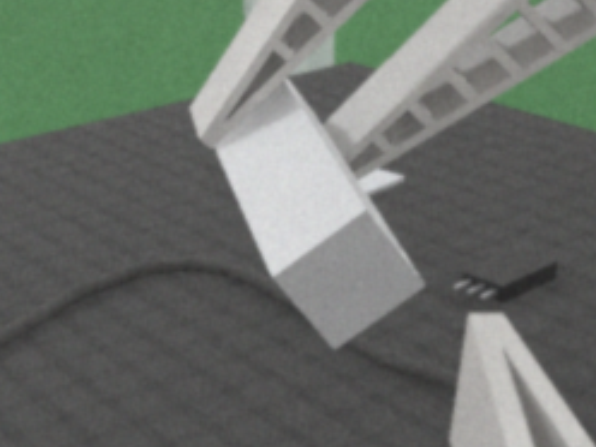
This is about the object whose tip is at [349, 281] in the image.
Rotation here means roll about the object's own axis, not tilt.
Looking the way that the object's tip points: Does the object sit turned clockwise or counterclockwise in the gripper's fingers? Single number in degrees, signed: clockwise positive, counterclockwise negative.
-9

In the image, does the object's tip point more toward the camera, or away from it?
toward
